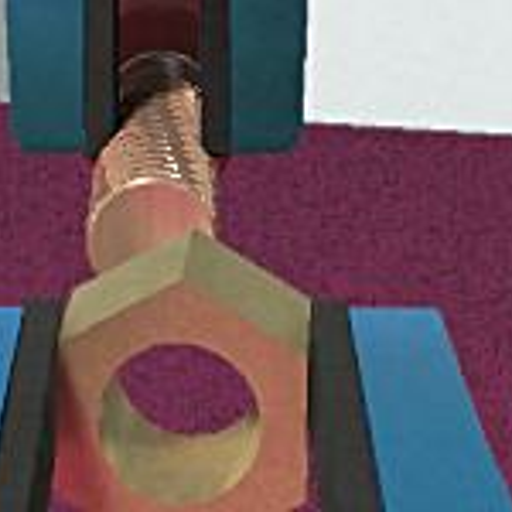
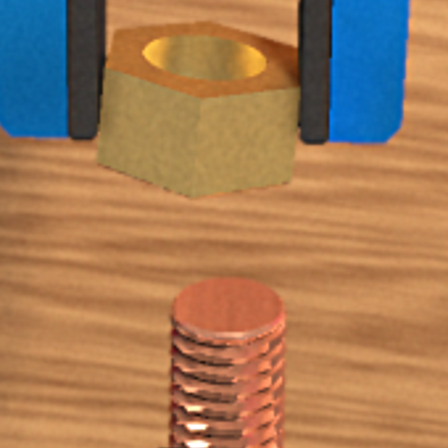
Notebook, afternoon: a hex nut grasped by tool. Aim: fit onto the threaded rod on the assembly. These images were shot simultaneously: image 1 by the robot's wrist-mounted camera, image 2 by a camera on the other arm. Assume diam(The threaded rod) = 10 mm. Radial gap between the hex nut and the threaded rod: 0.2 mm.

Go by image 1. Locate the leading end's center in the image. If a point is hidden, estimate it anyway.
(191, 360)
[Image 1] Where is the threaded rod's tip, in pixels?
(152, 243)
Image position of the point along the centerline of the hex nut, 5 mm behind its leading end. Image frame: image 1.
(184, 396)
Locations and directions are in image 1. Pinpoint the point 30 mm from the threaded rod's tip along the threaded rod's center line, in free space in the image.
(139, 459)
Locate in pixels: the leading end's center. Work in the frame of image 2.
(195, 152)
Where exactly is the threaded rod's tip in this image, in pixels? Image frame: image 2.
(228, 304)
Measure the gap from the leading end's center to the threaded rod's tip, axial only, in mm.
12.1
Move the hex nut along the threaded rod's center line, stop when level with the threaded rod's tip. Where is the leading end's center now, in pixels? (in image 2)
(194, 286)
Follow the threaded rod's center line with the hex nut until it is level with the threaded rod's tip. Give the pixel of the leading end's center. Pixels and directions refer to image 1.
(192, 281)
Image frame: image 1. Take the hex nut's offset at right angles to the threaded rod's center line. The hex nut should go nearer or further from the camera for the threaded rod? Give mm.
Nearer, 2.8 mm.
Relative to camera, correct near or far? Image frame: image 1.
Near
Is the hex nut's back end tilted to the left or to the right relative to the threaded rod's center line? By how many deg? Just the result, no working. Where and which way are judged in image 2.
5° right
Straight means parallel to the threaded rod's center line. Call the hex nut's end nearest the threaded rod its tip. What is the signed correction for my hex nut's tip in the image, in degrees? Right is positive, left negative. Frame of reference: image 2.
5°
